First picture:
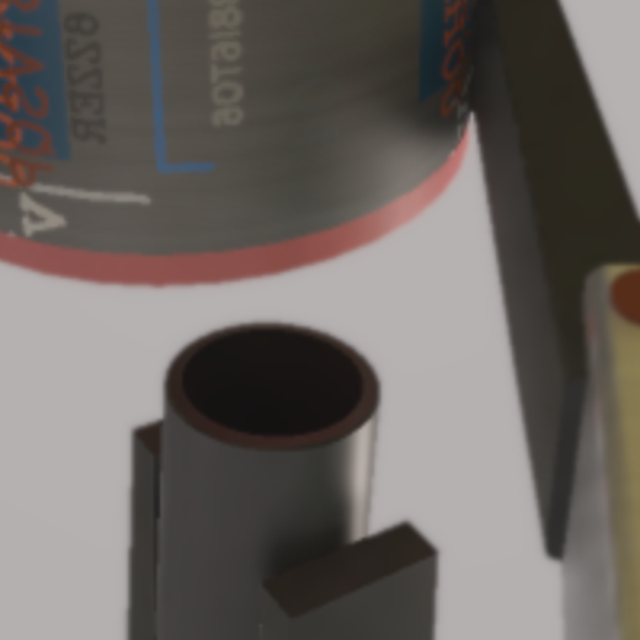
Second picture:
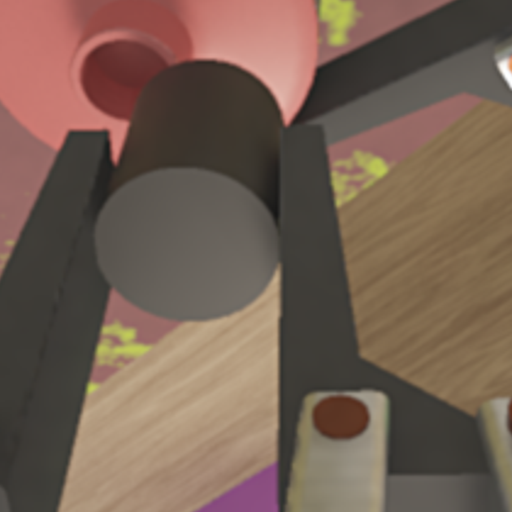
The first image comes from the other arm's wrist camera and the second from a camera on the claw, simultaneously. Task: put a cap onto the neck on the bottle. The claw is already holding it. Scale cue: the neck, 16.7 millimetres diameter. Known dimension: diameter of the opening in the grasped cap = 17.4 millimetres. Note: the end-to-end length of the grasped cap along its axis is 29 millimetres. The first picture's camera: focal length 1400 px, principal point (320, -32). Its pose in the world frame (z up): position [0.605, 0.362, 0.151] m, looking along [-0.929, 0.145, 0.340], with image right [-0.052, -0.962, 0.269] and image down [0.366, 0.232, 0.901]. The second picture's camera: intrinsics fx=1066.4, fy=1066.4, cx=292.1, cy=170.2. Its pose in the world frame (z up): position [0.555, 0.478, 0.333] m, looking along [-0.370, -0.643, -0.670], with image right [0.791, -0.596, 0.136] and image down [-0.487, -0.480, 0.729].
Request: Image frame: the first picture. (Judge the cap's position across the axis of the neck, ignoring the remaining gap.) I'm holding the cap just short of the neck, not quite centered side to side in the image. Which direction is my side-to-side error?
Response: Rightward.

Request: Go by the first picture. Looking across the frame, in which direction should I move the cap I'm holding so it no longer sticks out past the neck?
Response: To the left.

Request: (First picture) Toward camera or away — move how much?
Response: 10.5 mm away from the camera.

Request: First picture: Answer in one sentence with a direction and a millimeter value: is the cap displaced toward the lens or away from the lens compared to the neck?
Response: It is displaced 10.5 mm toward the lens.

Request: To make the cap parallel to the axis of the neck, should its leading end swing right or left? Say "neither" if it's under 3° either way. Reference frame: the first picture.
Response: Left

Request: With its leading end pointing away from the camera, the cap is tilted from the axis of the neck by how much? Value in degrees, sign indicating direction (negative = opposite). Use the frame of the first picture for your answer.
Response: 5

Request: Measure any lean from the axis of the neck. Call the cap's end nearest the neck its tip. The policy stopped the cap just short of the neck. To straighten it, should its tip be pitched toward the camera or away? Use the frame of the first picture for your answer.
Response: Its tip should be pitched toward the camera.
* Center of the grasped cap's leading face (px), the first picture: (273, 379)
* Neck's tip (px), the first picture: (193, 234)
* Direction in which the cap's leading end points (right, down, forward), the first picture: [0.06, -0.95, -0.31]
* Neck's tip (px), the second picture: (127, 81)
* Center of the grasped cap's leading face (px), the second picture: (208, 127)
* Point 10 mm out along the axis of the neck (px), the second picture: (113, 119)
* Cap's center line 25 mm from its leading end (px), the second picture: (190, 229)
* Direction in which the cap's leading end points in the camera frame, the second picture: [0.01, -0.50, 0.87]
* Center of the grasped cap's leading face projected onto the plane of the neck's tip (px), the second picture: (216, 90)
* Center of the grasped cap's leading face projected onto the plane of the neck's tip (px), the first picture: (271, 295)

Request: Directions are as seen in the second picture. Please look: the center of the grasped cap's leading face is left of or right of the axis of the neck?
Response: Right

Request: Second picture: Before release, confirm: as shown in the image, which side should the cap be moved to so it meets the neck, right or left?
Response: Left
